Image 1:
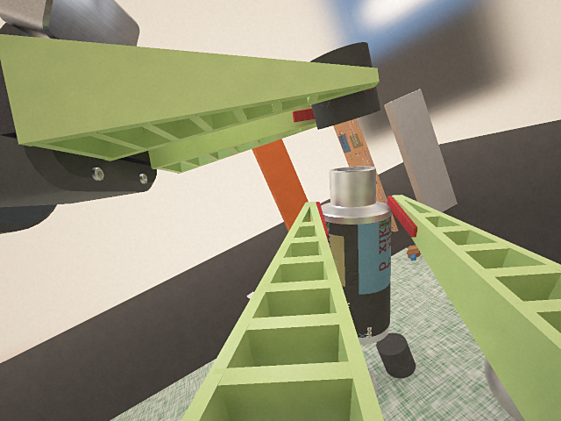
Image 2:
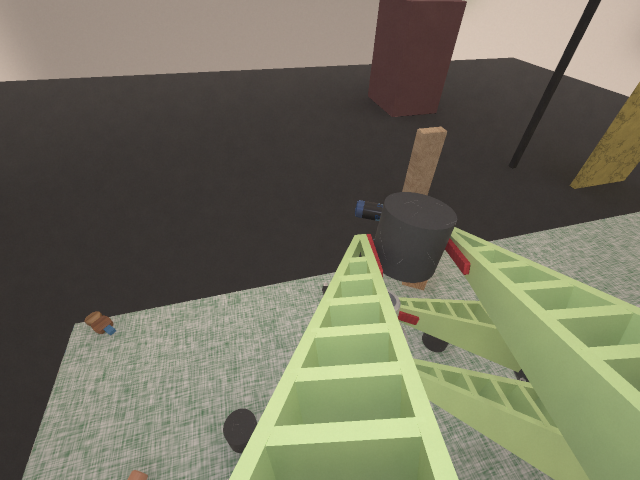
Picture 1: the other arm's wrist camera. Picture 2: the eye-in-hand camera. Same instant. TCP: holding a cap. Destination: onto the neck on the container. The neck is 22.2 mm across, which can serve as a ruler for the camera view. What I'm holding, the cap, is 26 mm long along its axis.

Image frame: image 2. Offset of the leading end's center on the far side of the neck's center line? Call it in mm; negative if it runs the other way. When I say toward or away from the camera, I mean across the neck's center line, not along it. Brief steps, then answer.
Image 2: leading end at (402, 260), neck at (376, 298)
Image 1: leading end at (348, 120), neck at (352, 168)
Let g be the gap along the axis, d the offset away from image 2's camera, and s the offset to the right in image 2
s ≈ 7.9 mm
In image 2 it looks 18.0 mm out along the axis: 0.84 g + 0.54 d - 0.02 s = 18.0
In image 1 it looks -1.2 mm across the axis (right is positive): 1.0 d - 0.04 s = -1.2
Solving: g = 22.2 mm, d = -0.9 mm
=> -0.9
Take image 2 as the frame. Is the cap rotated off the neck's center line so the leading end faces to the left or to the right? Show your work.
Leading end at (402, 260)
20 mm back along its center line: (415, 222)
If it were straight, that would be at (410, 217)
The difference has a component of 5.2 px to the right
At about 2.59 px/mm, that's 5.2 / 2.59 = 2.0 mm
Its rear end leans asin(2.0 / 20) = 6° that way, so its leading end points to the left
=> Left
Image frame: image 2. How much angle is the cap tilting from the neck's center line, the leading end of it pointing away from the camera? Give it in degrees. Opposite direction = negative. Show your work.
If it were straight, the cap would be seen about 65° from end-on
It's seen about 54° from end-on
Its rear end leans 65 - 54 = 11° nearer to the camera, so its leading end points further from the camera
=> 11
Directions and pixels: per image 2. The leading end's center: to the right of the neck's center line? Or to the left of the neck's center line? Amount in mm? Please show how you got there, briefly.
Leading end at (402, 260), neck at (376, 298)
Gap along the axis ≈ 22.2 mm
Pushed straight on, it lands at (393, 303)
Its miss has a component of 17.4 px to the right
Scale that way ≈ 2.21 px/mm
Offset = 17.4 / 2.21 = 7.9 mm
=> 7.9 mm right
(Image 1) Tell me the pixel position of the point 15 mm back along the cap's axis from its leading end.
(340, 85)
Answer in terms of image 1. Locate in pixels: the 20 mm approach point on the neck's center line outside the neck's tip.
(351, 126)
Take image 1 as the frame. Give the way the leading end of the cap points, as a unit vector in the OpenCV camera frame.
[0.30, 0.92, 0.26]
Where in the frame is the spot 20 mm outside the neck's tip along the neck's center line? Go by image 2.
(383, 260)
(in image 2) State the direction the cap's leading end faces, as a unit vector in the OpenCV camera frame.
[-0.11, 0.80, 0.59]
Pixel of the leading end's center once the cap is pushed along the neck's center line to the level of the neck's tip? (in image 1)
(349, 170)
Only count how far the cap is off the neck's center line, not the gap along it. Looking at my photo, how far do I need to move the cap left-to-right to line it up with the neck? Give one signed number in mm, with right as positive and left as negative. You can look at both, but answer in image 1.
+1.2 mm
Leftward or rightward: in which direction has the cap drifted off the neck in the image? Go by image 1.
Leftward
